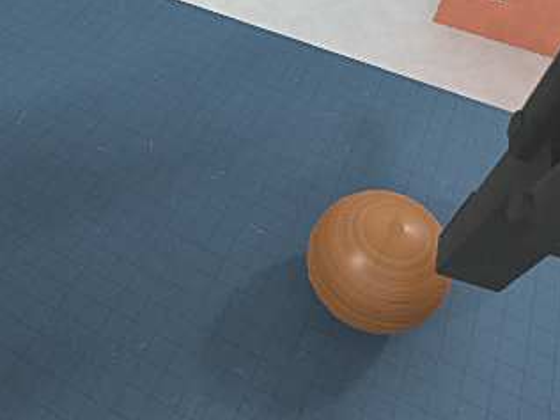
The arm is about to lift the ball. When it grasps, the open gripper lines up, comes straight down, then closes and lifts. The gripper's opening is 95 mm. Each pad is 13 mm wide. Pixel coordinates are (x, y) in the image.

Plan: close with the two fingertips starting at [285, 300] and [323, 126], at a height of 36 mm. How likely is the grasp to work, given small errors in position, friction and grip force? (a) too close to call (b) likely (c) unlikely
c
